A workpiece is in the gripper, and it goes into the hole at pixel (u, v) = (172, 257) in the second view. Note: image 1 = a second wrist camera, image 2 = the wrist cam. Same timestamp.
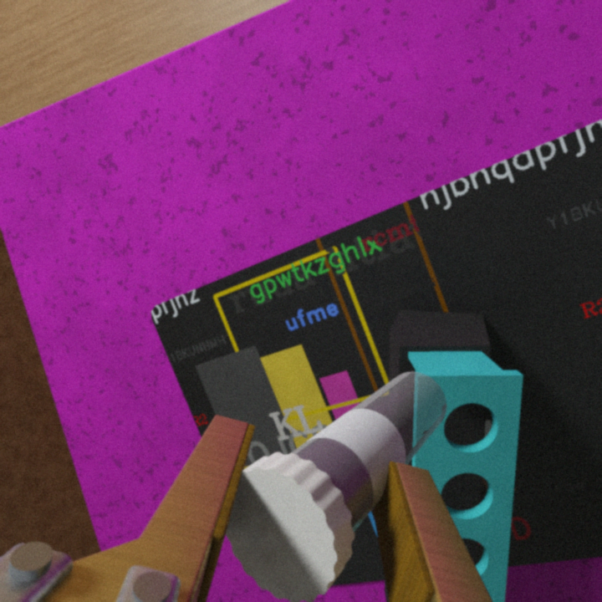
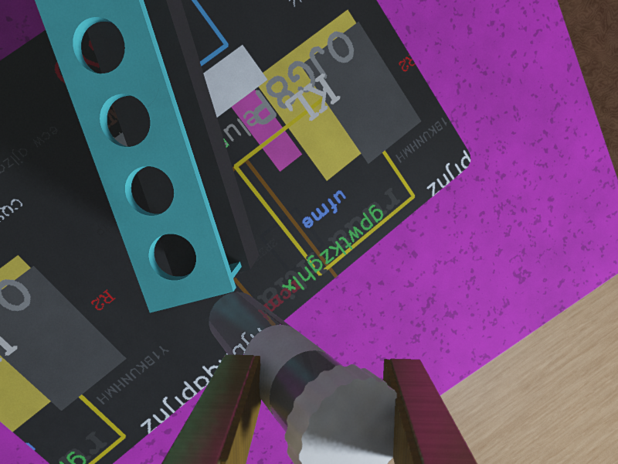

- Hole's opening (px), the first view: (470, 428)
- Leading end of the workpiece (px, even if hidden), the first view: (416, 400)
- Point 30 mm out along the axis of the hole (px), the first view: (498, 467)
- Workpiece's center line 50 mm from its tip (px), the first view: (356, 457)
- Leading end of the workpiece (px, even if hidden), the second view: (234, 317)
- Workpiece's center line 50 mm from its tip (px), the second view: (284, 367)
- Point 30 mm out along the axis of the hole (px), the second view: (144, 276)
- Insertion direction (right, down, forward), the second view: [0.04, -0.20, 0.98]
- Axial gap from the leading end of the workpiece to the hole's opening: 0.0295 m
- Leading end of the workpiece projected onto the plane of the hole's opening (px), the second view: (248, 292)
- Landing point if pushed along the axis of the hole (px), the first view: (401, 371)
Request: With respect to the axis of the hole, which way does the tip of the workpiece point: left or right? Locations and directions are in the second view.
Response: Left
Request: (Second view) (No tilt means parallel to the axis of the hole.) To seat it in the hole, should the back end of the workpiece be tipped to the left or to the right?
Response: left
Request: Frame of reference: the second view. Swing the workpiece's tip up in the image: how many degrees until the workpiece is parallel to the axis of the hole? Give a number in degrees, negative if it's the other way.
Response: 4
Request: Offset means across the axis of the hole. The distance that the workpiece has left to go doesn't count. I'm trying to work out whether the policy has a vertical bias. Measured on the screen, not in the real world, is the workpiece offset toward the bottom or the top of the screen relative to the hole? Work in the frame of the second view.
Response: Bottom
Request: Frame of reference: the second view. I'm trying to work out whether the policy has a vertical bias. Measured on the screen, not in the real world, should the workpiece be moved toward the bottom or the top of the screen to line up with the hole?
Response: Top
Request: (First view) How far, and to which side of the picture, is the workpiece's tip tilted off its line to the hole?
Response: 29° to the right
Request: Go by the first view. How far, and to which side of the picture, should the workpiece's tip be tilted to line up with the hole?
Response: 29° to the left
